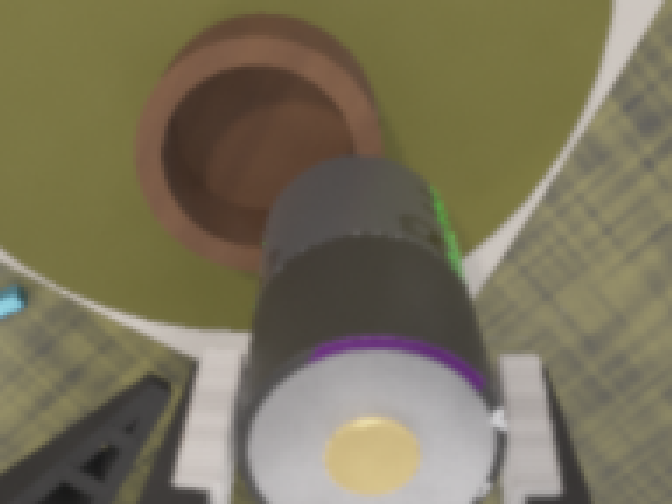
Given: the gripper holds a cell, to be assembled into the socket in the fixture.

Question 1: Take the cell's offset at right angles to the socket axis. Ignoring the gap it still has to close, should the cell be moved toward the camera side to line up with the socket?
Yes
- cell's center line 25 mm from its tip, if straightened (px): x=362, y=310
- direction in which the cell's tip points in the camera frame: [0.02, -0.30, 0.95]
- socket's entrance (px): x=258, y=159
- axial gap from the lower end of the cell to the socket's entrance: 0 mm
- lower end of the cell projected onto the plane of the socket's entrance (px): x=358, y=241
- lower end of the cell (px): x=358, y=242
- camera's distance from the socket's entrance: 16.6 cm
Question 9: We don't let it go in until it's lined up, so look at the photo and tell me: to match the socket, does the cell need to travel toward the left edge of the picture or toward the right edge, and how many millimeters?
Toward the left edge, 18 mm
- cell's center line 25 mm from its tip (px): x=363, y=310
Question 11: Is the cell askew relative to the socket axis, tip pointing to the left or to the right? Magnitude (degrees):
0°
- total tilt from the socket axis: 0°
